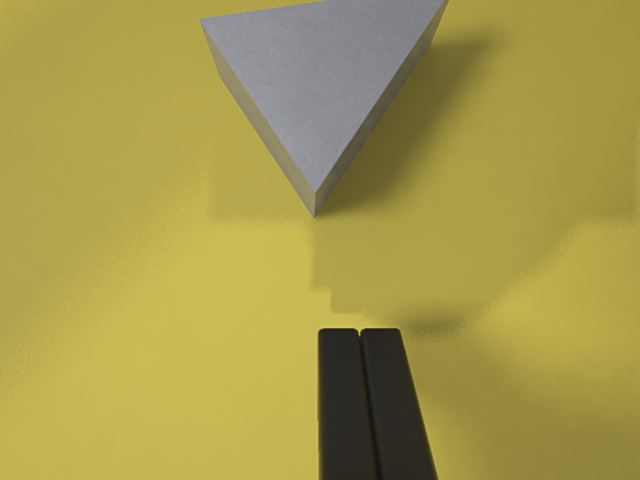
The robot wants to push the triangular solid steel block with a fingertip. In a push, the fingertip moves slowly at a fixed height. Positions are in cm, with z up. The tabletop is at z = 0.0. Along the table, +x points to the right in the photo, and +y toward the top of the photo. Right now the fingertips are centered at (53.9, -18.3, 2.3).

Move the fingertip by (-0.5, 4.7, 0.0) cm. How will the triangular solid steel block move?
It slides, and turns clockwise by about 10° (seen from above).
